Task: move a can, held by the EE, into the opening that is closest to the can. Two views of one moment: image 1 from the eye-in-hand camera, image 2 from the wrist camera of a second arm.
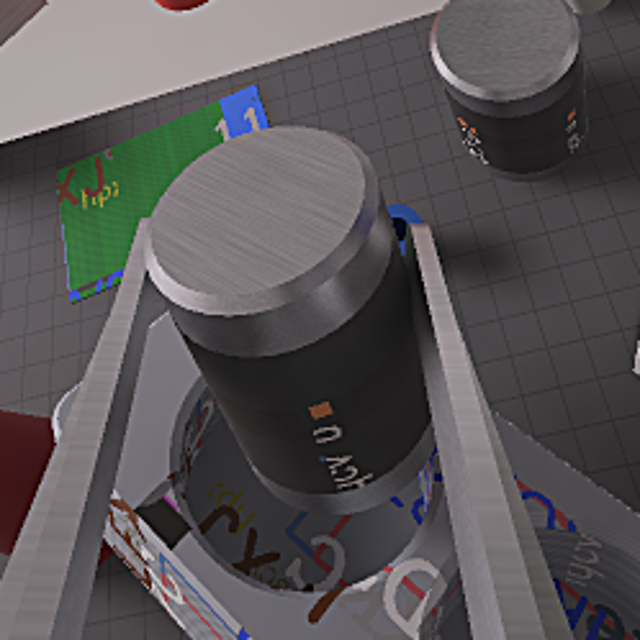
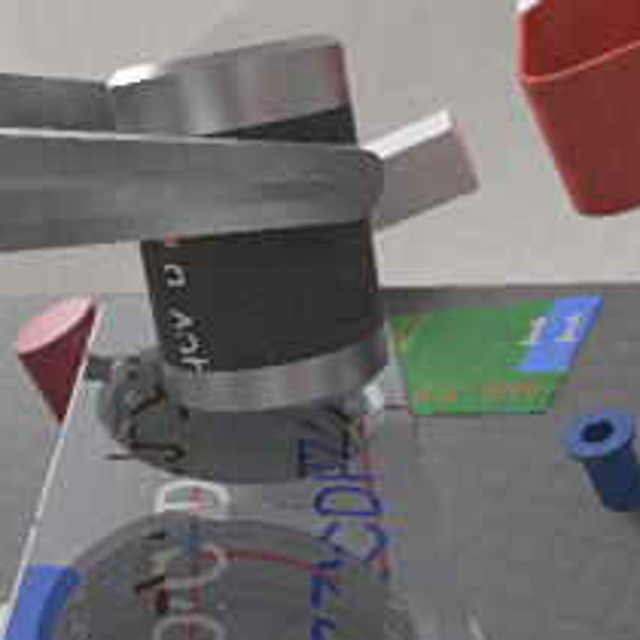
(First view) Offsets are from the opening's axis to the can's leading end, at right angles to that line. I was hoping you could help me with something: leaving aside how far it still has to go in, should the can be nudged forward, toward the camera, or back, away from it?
forward
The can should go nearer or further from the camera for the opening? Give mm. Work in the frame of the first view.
Nearer, 3.9 mm.
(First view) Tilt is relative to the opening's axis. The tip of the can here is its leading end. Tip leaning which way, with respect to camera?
Away from the camera.
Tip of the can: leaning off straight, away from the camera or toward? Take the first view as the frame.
Away
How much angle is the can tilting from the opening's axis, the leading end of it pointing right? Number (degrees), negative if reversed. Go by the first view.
17
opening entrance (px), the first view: (306, 445)
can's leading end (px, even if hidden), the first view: (344, 412)
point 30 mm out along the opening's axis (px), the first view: (312, 348)
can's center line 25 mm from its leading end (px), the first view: (311, 333)
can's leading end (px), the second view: (280, 380)
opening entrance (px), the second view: (240, 398)
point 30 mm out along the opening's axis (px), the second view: (244, 254)
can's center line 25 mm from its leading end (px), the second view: (256, 250)
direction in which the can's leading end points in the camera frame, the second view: [0.18, 0.96, 0.21]
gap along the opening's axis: 6.2 mm
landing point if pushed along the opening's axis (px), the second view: (278, 409)
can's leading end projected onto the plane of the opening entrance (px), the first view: (342, 431)
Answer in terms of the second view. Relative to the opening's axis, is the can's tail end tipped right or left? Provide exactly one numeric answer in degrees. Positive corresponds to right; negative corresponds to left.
-12
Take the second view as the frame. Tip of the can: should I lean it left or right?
Left.
